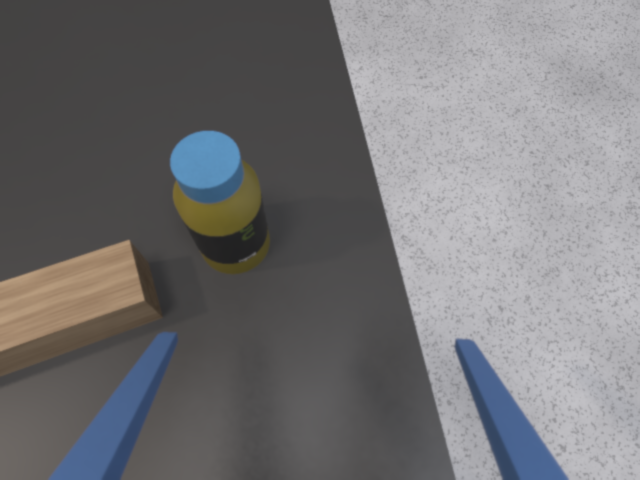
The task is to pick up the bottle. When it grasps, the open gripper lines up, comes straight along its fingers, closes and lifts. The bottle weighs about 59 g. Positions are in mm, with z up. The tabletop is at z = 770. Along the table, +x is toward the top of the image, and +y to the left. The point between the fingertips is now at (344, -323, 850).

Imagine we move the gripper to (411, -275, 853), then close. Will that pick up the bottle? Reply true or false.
false

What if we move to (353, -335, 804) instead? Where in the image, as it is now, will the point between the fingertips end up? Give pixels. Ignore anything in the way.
(342, 343)

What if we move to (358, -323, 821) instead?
(316, 320)

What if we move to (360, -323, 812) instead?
(316, 321)

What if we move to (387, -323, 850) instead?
(316, 227)

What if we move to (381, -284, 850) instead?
(211, 239)

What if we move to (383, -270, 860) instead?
(167, 221)

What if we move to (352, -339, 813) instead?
(352, 341)

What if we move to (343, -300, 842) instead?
(251, 346)
